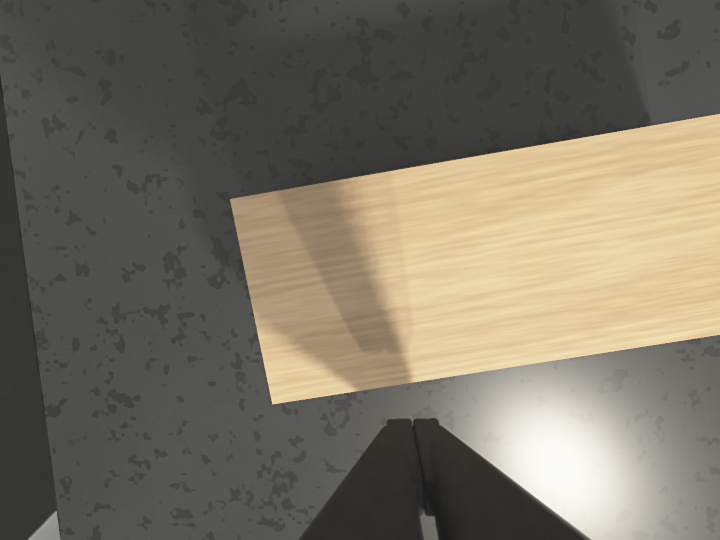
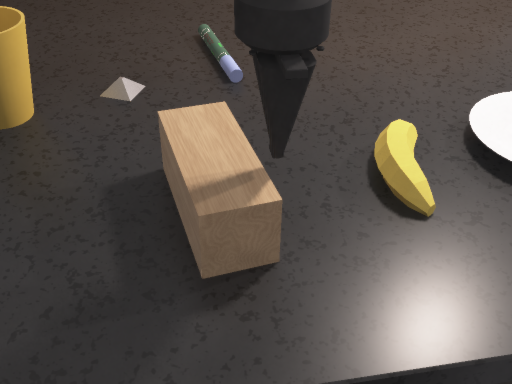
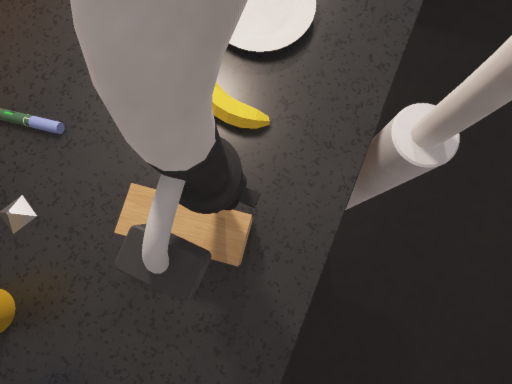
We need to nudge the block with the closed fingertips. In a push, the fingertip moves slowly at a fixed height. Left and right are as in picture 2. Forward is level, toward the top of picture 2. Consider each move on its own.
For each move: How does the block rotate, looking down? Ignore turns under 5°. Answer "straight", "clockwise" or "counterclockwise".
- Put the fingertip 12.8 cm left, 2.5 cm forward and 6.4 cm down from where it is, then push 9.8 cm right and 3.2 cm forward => clockwise
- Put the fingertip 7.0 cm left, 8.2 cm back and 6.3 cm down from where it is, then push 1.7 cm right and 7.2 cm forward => counterclockwise
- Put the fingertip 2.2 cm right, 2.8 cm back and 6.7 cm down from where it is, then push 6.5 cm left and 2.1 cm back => clockwise
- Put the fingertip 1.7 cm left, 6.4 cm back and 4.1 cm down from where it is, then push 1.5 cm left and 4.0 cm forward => straight
